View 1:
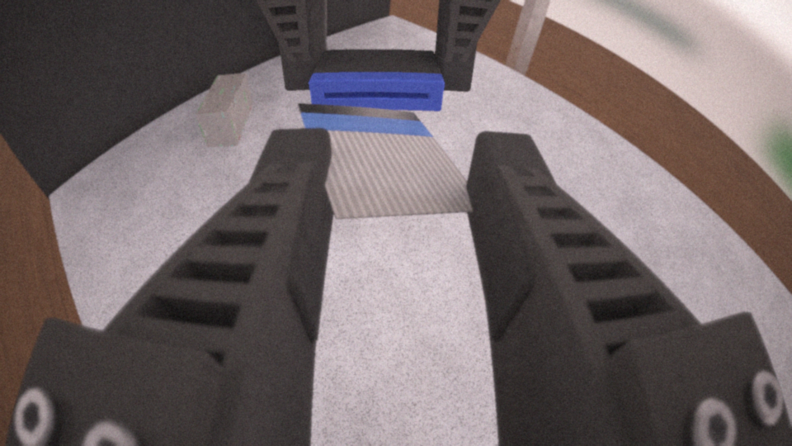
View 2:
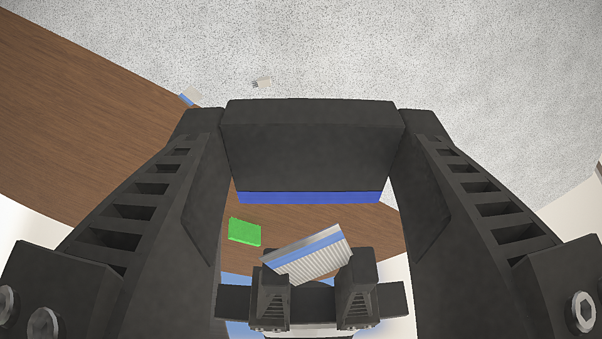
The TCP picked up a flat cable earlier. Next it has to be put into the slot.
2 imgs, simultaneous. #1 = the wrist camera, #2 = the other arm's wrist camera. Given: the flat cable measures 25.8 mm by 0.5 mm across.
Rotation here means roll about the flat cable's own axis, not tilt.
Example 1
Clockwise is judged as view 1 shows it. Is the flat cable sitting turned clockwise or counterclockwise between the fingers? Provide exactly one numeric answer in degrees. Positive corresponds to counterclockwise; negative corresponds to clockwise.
-16.6

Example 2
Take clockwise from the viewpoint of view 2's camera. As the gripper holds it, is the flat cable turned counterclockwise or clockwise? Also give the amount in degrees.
Counterclockwise, 16.6 degrees
